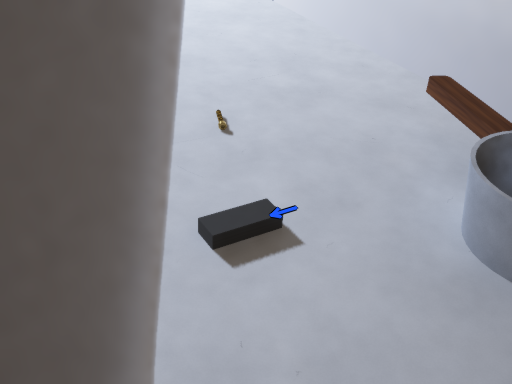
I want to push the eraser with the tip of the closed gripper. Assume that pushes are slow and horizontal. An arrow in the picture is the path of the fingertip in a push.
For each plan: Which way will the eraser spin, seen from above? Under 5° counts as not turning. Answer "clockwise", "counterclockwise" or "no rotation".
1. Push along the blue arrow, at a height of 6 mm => no rotation
